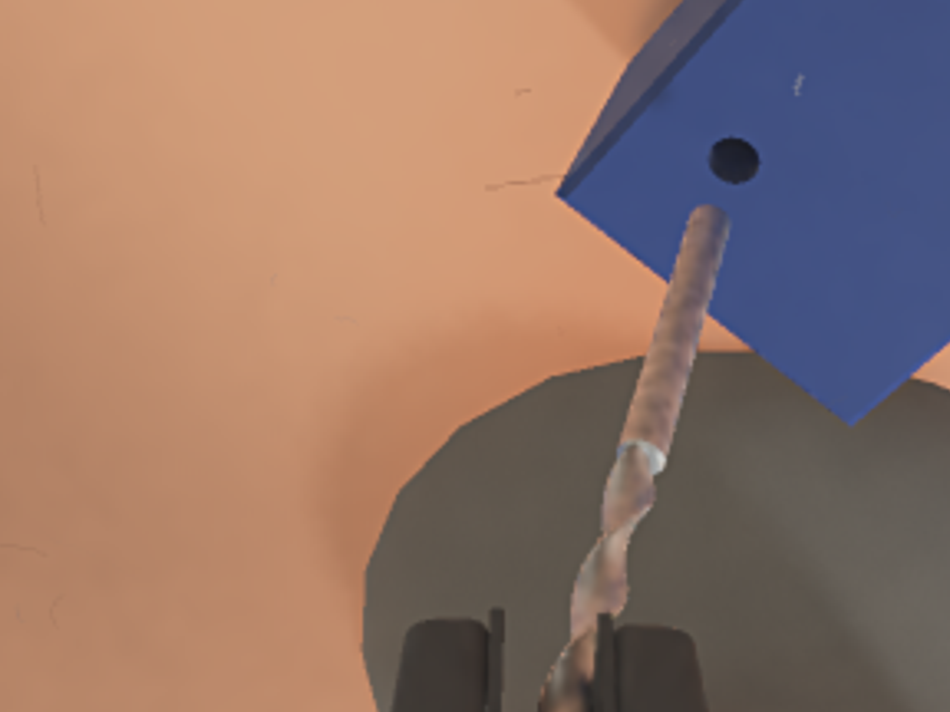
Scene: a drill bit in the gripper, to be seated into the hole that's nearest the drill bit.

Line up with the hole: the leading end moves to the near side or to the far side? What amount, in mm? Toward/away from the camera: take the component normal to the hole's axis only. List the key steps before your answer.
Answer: Leading end at [711, 219], hole at [733, 160]
Gap along the axis ≈ 8.5 mm
Pushed straight in, it lands at [728, 172]
Its miss has a component of 12.3 px to the far side
Scale that way ≈ 10.19 px/mm
Offset = 12.3 / 10.19 = 1.2 mm
=> 1.2 mm to the near side
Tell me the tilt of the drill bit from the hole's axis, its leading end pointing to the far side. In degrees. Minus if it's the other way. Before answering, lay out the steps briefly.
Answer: If it were straight, the drill bit would be seen about 31° from end-on
It's seen about 38° from end-on
Its rear end leans 38 - 31 = 7° to the far side, so its leading end points to the near side
=> -7
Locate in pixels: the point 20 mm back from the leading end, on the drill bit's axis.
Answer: [662, 384]
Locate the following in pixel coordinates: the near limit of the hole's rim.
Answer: [741, 139]
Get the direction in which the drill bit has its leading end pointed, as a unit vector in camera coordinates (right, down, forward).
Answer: [0.26, -0.57, 0.78]
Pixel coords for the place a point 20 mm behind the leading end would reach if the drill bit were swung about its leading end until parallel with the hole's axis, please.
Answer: [661, 353]
